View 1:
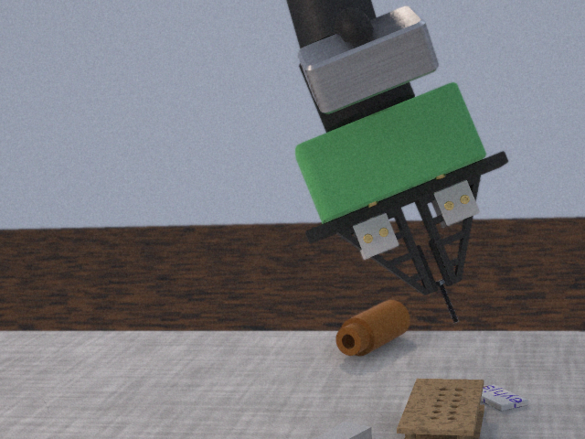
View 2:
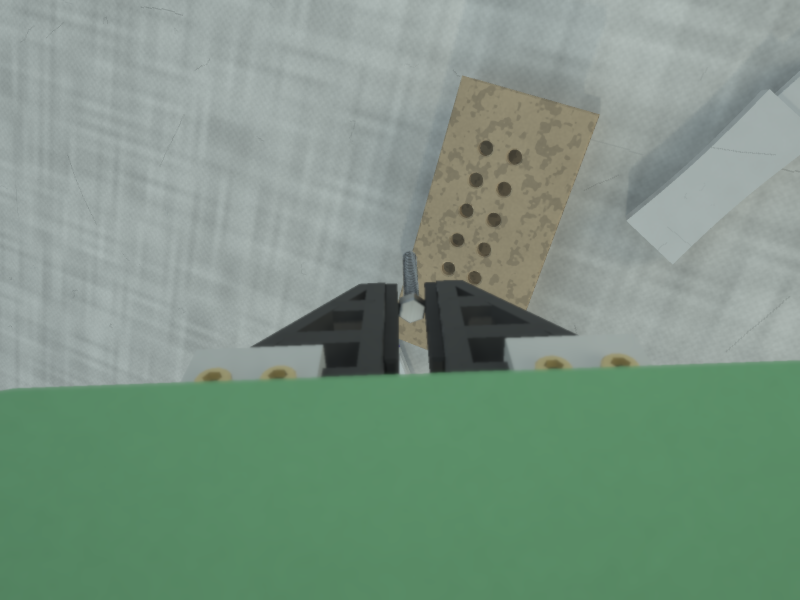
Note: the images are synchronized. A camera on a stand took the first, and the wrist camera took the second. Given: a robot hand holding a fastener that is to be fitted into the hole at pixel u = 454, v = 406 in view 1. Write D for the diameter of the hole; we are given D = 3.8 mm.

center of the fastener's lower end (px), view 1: [456, 322]
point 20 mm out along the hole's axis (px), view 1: [453, 366]
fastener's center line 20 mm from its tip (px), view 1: [440, 283]
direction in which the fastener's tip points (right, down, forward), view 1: [0.37, 0.92, -0.07]
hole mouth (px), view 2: [466, 210]
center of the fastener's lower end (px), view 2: [409, 256]
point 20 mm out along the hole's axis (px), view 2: [447, 223]
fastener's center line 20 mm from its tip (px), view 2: [411, 306]
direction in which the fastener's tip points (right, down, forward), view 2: [-0.01, -0.51, 0.86]
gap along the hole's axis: 0.040 m
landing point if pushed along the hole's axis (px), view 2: [455, 223]
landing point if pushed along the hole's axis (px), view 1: [459, 403]

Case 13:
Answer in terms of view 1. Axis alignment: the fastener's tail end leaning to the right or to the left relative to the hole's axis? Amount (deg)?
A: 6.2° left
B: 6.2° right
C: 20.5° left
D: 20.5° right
C

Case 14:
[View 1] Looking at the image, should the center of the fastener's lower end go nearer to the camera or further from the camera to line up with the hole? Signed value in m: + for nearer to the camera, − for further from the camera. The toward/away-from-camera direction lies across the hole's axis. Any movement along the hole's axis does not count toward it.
0.004

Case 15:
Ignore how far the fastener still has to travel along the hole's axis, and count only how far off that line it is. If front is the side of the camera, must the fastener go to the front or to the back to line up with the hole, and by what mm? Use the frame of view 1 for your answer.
To the front, 4 mm.

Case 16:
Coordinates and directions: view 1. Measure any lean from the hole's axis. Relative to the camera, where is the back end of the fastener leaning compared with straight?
Away from the camera

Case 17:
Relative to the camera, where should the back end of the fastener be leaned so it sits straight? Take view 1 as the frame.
Toward the camera

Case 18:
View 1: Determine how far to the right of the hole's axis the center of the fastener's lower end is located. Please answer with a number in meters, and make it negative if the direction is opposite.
0.002

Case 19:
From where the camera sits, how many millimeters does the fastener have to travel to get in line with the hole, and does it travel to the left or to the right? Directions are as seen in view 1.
2 mm, to the left

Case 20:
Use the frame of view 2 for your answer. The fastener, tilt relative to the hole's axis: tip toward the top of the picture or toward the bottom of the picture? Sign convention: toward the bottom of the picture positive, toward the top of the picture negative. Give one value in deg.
-13.1

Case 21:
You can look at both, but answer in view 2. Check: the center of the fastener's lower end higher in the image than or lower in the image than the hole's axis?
lower

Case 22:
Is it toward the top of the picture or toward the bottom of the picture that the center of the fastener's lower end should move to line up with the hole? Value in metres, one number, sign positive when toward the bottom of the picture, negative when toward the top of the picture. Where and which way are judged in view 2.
-0.004
